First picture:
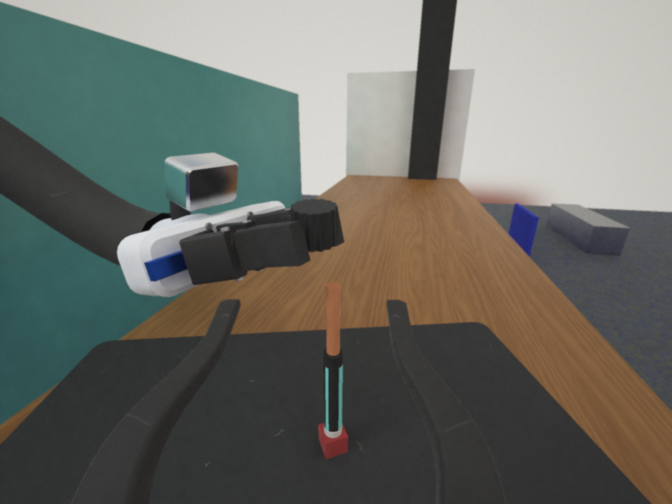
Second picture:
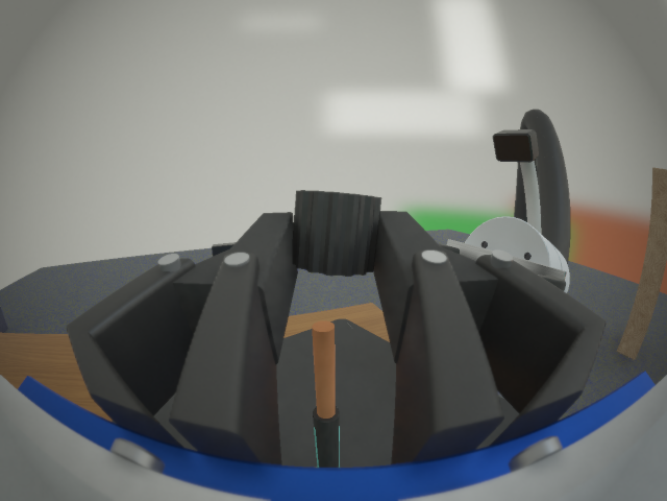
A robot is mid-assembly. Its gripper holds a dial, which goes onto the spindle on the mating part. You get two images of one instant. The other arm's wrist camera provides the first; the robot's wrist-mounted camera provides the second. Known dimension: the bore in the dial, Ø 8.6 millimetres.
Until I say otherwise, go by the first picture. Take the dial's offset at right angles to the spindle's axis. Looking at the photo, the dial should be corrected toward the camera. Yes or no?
Yes

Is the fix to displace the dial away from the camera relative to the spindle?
No

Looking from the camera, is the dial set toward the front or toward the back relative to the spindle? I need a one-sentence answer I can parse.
It is set toward the back.

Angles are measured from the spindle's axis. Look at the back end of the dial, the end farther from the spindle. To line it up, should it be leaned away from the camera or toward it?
Away

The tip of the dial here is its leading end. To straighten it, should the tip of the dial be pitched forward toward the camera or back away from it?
The tip should be pitched forward toward the camera.

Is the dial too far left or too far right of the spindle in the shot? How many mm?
Left, 9.8 mm

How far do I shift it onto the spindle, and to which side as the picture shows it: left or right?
9.8 mm to the right
